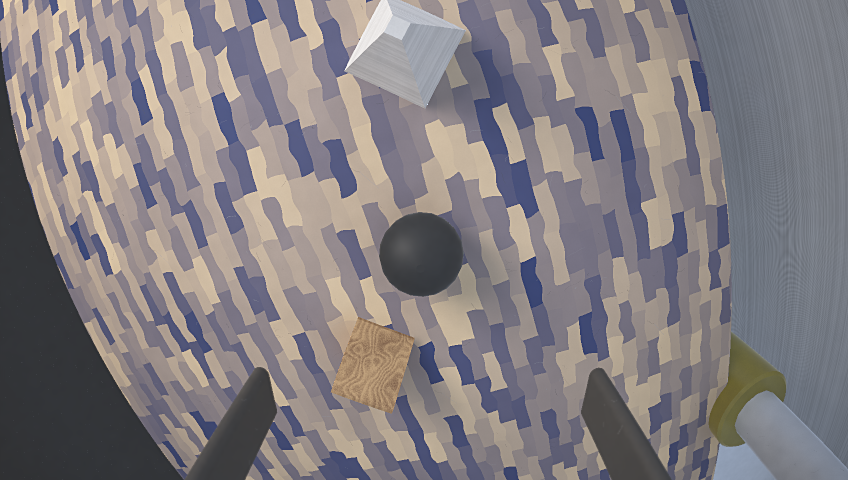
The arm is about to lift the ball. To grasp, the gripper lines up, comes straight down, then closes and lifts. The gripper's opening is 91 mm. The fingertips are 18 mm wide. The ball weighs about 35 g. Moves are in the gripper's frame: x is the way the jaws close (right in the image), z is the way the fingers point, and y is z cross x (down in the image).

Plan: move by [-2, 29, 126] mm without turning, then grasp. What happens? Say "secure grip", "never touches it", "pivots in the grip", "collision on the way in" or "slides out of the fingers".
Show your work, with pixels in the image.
Open fingertips: [349, 304] and [504, 305]
Their height above the table: 30 mm
Way in: clear.
The fingers overlap it by 7 mm from their tips.
They meet a corner or a slope.
That's too steep for friction to hold.
Answer: slides out of the fingers

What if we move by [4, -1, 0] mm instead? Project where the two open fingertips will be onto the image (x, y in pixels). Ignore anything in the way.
[286, 389] and [596, 387]

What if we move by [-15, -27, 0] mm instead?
[212, 307] and [547, 312]

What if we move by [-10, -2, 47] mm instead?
[289, 314] and [521, 316]

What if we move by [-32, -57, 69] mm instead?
[245, 171] and [464, 167]

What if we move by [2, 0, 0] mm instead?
[281, 391] and [590, 390]

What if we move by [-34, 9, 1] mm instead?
[187, 398] and [466, 418]

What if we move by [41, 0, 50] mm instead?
[416, 319] and [633, 313]
